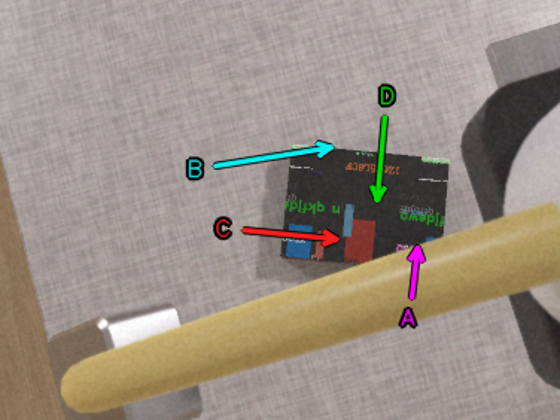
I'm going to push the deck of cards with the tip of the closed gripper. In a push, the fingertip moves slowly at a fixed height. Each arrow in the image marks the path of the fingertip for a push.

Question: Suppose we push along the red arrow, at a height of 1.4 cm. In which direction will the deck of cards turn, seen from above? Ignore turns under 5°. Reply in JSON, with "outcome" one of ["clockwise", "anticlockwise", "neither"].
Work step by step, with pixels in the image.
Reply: The push goes from (244, 230) to (336, 239).
In the image, it goes mostly right.
The center of mass is at (364, 209).
The push's line passes below the center of mass.
Pushing right, below the center of mass, turns it counterclockwise.
Answer: {"outcome": "anticlockwise"}
